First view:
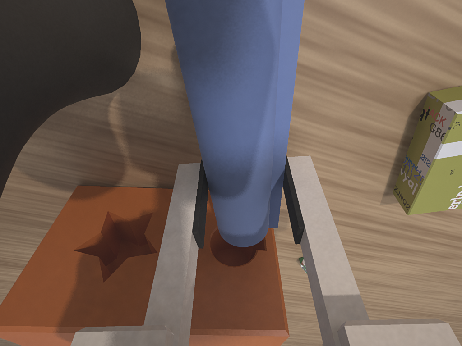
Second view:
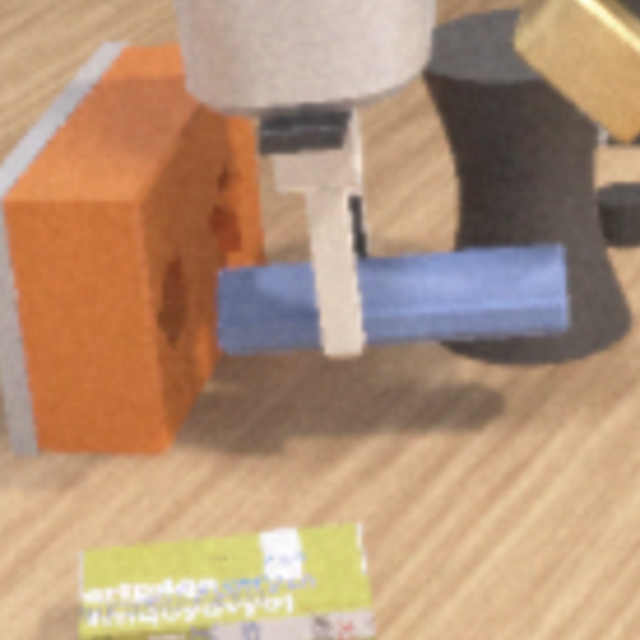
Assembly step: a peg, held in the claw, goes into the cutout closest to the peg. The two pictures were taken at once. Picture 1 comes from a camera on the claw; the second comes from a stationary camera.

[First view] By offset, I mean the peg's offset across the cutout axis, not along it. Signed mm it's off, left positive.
-3.4 mm
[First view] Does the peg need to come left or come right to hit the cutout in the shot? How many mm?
Left, 3.4 mm
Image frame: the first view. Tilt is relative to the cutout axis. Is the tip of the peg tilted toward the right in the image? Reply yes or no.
yes
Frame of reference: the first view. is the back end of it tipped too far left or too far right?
left
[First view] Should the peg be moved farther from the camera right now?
No
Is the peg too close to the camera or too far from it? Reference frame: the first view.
Too far
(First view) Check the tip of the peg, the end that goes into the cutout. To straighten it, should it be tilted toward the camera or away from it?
Toward the camera
